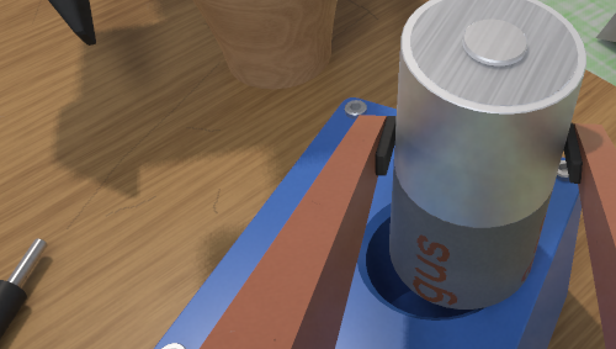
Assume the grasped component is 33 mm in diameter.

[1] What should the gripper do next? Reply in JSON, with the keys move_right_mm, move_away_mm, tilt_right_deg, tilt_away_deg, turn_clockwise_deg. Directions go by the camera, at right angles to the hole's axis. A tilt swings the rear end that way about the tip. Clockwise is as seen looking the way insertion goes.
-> {"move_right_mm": -5.3, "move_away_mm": 1.0, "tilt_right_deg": -5, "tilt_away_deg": 3, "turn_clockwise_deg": 0}
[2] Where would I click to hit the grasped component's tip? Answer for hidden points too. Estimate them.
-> (461, 246)
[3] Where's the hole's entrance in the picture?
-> (438, 250)
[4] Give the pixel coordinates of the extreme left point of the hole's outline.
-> (365, 250)
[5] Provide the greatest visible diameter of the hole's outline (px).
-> 145 px
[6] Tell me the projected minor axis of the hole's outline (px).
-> 116 px
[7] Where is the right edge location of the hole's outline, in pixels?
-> (511, 250)
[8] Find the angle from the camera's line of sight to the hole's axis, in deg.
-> 38 degrees
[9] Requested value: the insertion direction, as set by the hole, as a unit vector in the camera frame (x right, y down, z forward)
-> [-0.02, 0.73, 0.68]
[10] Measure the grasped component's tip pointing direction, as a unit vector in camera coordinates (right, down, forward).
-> [-0.11, 0.69, 0.71]
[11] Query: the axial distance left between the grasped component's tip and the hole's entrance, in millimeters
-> 2.8 mm
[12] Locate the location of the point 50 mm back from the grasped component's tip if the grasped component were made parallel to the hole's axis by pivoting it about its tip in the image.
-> (465, 78)
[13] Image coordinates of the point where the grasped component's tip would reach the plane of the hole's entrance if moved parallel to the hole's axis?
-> (461, 254)
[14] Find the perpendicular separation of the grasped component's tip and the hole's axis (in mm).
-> 5.4 mm
